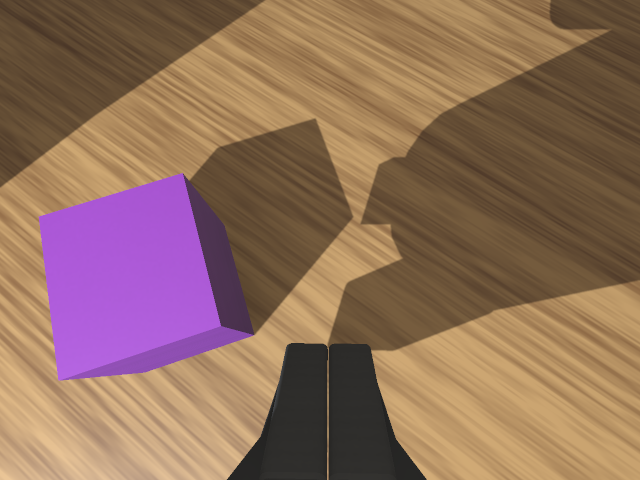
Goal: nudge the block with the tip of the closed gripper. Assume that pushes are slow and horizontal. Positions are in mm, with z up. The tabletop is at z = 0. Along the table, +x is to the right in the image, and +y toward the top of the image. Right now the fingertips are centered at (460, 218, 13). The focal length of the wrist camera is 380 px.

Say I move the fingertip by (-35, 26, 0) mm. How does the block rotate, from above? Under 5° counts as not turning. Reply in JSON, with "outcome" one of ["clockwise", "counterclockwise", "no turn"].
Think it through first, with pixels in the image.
The push goes from (328, 369) to (176, 253).
In the image, it goes mostly left.
The center of mass is at (161, 284). Projected to the push's height, it's at (166, 286).
The push's line passes above the center of mass.
Pushing left, above the center of mass, turns it counterclockwise.
Answer: {"outcome": "counterclockwise"}

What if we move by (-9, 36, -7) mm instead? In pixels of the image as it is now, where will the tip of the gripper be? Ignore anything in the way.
(292, 219)

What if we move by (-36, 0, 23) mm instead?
(97, 373)
